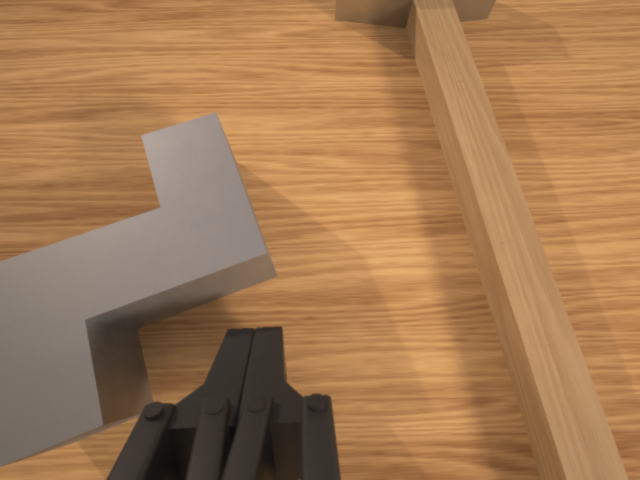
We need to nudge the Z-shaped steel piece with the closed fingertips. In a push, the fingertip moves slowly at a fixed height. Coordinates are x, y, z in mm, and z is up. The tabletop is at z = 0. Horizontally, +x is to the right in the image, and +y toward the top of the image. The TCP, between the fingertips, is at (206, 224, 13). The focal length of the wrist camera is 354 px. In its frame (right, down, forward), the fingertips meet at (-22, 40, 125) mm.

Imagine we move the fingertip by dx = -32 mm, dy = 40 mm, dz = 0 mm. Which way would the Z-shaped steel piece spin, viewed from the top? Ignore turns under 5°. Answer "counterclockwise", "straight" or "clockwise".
counterclockwise

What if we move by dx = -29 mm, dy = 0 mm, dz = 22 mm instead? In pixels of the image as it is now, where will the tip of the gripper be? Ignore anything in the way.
(149, 351)

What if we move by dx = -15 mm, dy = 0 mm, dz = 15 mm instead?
(203, 351)
